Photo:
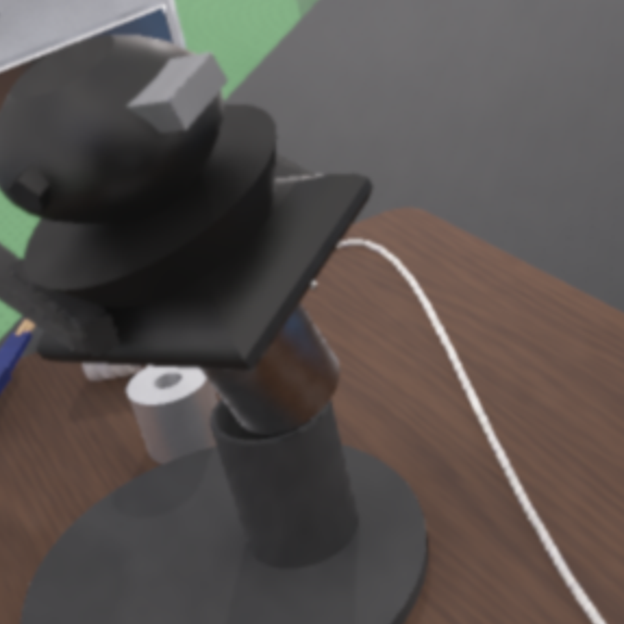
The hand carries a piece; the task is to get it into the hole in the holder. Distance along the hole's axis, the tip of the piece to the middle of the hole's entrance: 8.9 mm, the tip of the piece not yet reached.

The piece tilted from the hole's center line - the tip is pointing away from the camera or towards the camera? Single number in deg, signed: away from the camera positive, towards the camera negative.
5.0

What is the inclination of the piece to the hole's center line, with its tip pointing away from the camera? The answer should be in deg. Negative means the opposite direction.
5.0

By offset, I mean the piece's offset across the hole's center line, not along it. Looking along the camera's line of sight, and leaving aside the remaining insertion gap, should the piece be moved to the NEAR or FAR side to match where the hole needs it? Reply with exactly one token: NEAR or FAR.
FAR

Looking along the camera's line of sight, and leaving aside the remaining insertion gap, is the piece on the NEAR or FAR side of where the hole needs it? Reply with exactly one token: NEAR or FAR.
NEAR

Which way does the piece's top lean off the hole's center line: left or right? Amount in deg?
left, 16.6°
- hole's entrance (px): [269, 406]
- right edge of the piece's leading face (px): [338, 367]
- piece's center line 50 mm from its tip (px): [171, 223]
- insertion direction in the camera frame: [0.14, 0.84, 0.53]
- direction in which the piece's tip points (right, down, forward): [0.39, 0.69, 0.62]
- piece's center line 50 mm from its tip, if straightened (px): [237, 188]
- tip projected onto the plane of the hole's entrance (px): [298, 424]
